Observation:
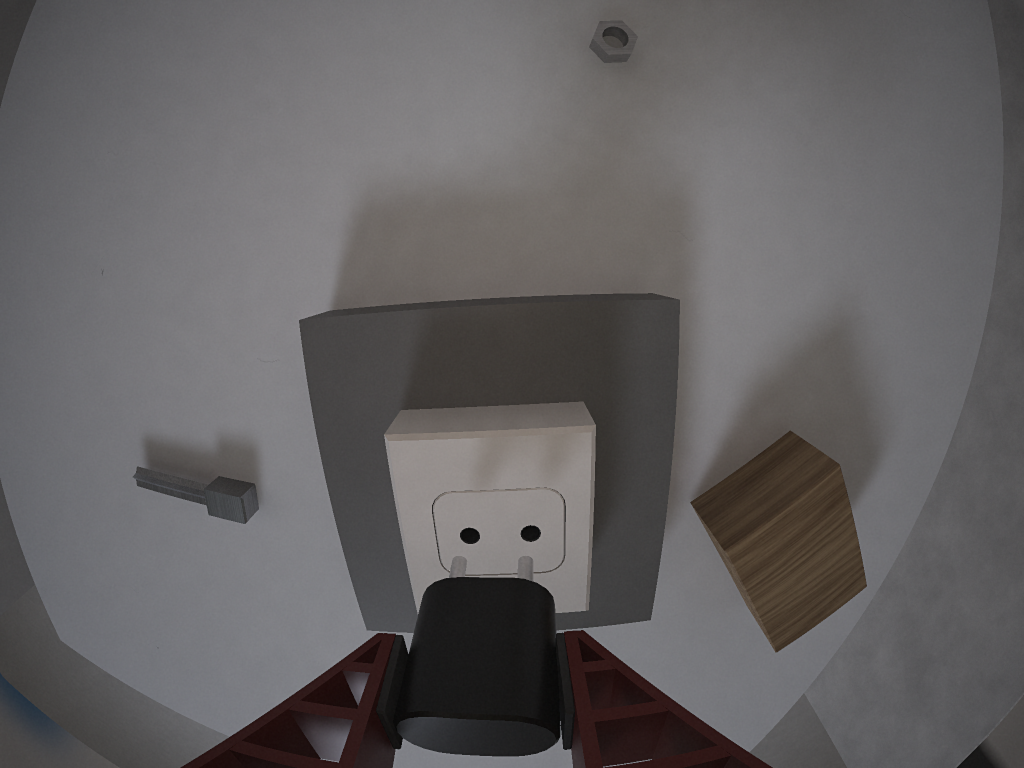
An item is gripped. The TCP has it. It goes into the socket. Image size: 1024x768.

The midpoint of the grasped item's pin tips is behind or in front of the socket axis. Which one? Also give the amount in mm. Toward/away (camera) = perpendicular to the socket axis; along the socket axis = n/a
behind, 0.2 mm

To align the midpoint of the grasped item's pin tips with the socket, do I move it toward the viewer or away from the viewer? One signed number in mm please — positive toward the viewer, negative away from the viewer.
+0.2

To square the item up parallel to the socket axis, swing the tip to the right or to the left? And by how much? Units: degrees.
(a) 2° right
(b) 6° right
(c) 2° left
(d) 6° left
c

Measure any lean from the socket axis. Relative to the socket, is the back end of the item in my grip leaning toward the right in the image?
No

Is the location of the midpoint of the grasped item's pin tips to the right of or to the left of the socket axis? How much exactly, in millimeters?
left, 2.0 mm

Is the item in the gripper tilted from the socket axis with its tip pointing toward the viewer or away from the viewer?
toward

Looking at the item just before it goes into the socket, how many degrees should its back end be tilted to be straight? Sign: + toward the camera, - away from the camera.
+7°

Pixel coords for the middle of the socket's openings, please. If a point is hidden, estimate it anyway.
[500, 535]

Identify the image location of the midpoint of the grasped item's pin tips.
[492, 560]

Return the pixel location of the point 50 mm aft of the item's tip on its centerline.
[477, 715]

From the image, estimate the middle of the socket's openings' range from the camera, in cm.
14.4 cm

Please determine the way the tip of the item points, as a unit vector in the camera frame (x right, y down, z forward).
[0.03, -0.38, 0.92]

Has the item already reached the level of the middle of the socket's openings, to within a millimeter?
no

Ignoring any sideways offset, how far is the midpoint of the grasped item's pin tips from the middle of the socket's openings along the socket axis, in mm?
13.0 mm

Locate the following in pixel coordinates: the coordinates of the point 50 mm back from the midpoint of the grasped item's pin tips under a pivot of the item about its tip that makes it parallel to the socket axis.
[486, 702]

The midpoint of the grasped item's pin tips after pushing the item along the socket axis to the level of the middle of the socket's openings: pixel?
[493, 535]
